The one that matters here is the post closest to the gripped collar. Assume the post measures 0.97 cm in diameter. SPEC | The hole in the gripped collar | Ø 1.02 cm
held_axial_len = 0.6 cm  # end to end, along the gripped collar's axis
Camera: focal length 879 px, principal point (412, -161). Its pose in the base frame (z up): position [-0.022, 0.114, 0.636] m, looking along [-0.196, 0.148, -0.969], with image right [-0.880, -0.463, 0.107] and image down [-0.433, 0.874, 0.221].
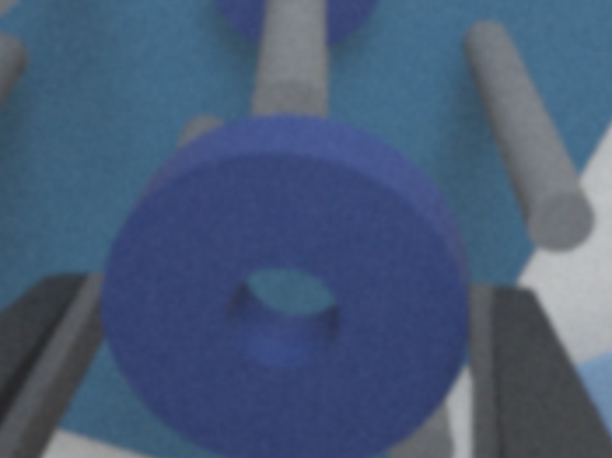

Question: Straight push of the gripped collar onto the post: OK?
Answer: Not yet. Tilt the gripped collar's rear end 9 deg right, pivoting on its leading end. Shift the gripped collar 1.4 mm left and 1.7 mm farther from the camera. Then push it straight on.
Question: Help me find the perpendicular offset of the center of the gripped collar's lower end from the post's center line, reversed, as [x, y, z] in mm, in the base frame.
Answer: [0.6, 2.1, 0.0]
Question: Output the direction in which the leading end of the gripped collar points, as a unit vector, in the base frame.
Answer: [-0.14, -0.07, -0.99]
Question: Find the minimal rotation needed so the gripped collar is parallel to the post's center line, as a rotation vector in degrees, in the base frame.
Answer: [4, -8, 0]
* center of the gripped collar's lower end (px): (296, 268)
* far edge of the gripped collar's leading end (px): (289, 411)
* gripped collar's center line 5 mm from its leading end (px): (286, 307)
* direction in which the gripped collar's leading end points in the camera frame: [0.05, -0.22, 0.98]
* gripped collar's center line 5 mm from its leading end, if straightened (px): (294, 307)
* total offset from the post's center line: 2.2 mm
